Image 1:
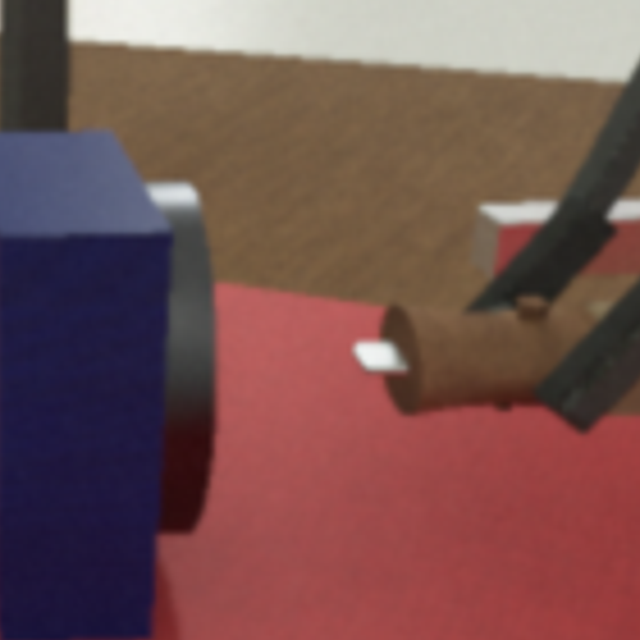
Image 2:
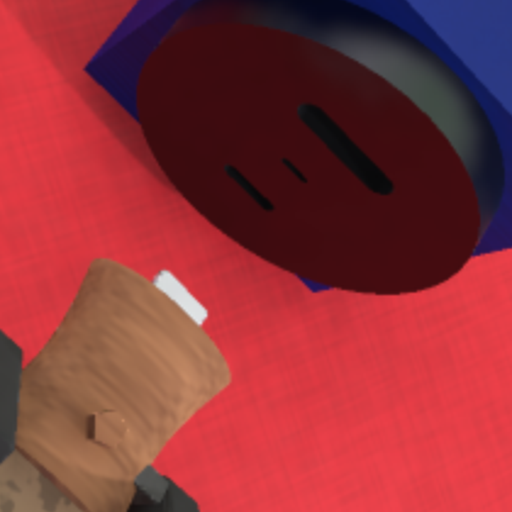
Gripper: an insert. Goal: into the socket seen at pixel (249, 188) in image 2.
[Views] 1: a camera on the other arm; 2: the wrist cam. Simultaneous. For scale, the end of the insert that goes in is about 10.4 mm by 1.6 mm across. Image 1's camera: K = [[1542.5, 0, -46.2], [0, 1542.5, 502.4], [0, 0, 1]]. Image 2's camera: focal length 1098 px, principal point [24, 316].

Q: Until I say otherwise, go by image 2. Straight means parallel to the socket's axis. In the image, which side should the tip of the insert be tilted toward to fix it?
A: Left
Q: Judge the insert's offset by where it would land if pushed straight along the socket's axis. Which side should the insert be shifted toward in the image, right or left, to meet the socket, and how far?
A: Left, 1.0 mm
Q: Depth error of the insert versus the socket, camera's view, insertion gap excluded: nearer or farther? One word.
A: nearer
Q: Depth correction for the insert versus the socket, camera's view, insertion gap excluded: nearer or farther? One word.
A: farther
